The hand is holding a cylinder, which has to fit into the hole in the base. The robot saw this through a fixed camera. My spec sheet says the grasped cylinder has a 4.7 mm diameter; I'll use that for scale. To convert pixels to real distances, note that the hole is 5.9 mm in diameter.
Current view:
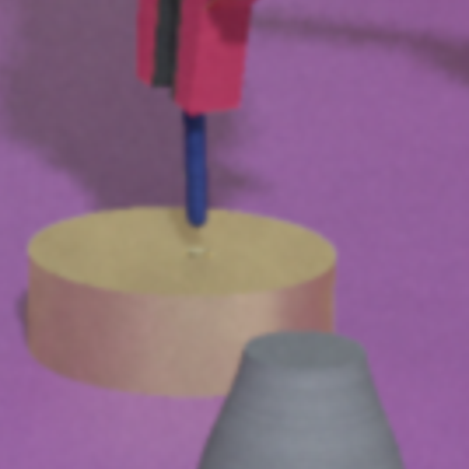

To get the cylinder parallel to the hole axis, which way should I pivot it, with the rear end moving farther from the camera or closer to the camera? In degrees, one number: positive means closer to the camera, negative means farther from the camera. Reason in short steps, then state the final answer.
If it were straight, the cylinder would be seen about 74° from end-on
It's seen about 80° from end-on
Its rear end leans 80 - 74 = 6° farther from the camera, so its bottom points closer to the camera
Final answer: 6
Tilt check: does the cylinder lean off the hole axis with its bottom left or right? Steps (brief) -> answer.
Bottom at (197, 228)
20 mm back along its center line: (194, 130)
If it were straight, that would be at (199, 132)
The difference has a component of 5.3 px left
At about 4.92 px/mm, that's 5.3 / 4.92 = 1.1 mm
Its rear end leans asin(1.1 / 20) = 3° that way, so its bottom points right
Final answer: right
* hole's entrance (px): (198, 252)
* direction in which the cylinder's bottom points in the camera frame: [0.03, 1.00, 0.01]
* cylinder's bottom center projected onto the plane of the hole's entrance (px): (197, 252)
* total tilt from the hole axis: 7°
